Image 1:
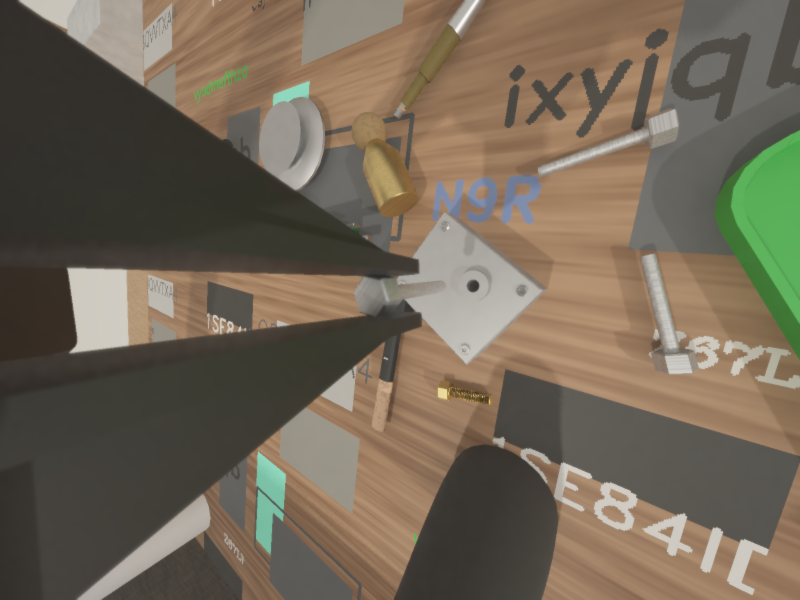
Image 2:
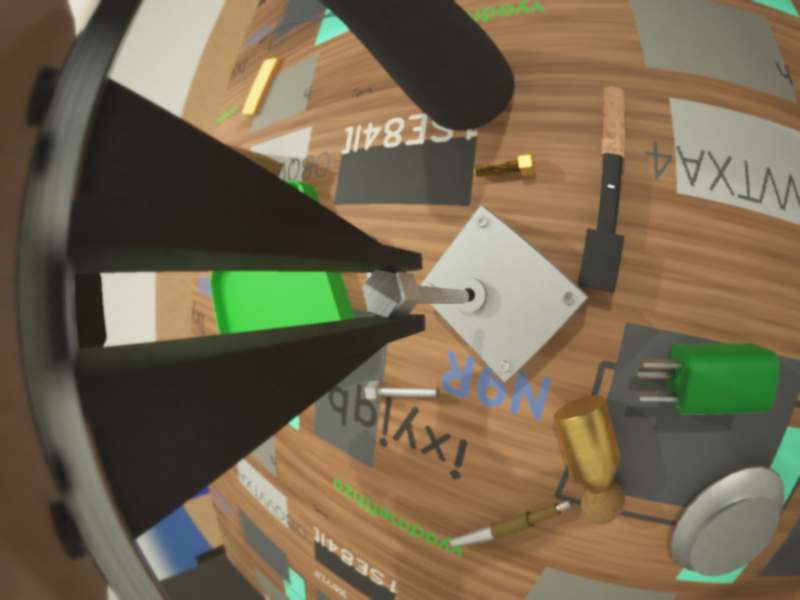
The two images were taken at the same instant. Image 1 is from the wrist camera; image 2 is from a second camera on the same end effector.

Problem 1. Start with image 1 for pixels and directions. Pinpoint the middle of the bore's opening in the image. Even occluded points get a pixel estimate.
(472, 285)
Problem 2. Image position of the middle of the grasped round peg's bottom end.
(440, 286)
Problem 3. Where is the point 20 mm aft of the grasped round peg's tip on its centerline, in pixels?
(416, 289)
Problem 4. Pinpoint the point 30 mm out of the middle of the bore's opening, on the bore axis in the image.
(445, 287)
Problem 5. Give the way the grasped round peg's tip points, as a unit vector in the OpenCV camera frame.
[0.54, -0.10, 0.83]
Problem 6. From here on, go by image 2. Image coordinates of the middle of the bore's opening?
(468, 294)
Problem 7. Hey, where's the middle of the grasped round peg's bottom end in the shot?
(462, 296)
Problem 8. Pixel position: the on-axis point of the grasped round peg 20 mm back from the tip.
(434, 295)
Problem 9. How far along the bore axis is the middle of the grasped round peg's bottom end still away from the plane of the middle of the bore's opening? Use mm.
21.1 mm
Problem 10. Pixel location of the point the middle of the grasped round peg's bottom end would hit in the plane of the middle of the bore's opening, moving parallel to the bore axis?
(482, 295)
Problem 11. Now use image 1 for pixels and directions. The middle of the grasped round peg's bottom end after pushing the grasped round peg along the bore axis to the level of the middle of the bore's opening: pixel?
(460, 285)
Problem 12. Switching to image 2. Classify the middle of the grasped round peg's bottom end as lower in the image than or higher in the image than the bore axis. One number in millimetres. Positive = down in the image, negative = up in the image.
0.5
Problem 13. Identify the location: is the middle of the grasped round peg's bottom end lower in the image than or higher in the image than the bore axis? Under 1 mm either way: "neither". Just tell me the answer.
neither
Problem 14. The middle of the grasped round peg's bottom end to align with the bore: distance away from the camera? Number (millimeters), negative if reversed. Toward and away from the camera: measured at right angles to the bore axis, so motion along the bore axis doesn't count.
6.0
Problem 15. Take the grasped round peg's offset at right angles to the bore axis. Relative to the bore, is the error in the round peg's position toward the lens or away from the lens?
Toward the lens
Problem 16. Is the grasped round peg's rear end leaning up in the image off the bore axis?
Yes
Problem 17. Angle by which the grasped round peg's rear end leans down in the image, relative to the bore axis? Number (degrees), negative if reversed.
-2
